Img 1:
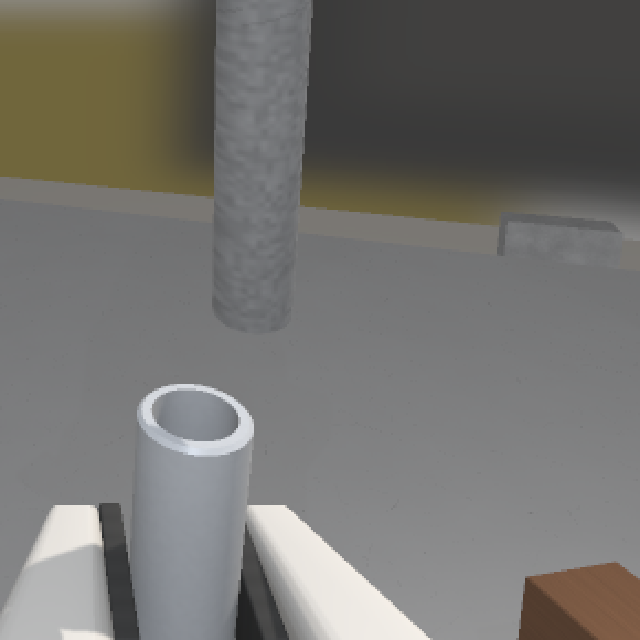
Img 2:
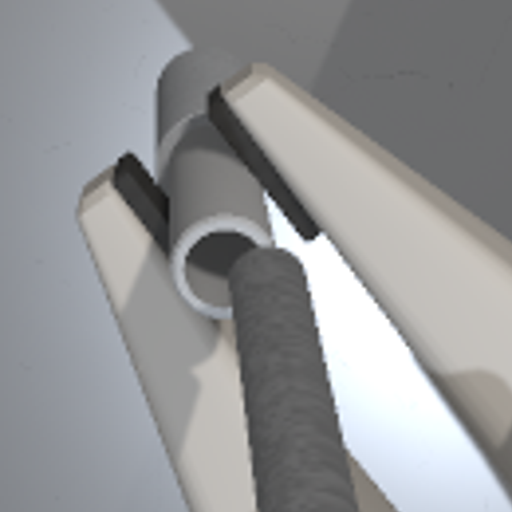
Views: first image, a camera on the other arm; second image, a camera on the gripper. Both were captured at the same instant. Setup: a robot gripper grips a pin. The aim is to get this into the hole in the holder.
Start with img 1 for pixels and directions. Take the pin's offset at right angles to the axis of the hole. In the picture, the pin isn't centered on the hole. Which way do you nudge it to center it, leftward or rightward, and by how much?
Leftward, 4 mm

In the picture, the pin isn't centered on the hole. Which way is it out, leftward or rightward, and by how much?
Rightward, 4 mm

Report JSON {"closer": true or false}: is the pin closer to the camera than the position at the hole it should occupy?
{"closer": false}

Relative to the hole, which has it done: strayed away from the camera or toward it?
away

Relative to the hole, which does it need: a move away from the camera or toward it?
toward

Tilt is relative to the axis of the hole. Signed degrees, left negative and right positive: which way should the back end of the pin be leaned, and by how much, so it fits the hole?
+2.6°

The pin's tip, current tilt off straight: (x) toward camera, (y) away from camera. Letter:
y
